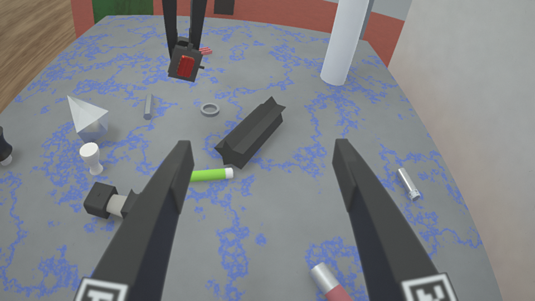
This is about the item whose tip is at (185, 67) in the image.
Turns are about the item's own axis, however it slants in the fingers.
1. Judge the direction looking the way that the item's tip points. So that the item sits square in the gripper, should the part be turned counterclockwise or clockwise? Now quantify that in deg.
clockwise, 18°
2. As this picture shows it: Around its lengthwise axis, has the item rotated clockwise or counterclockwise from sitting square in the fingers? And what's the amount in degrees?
clockwise, 18°
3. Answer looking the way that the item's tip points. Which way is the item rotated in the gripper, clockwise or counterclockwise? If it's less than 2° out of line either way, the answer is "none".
counterclockwise
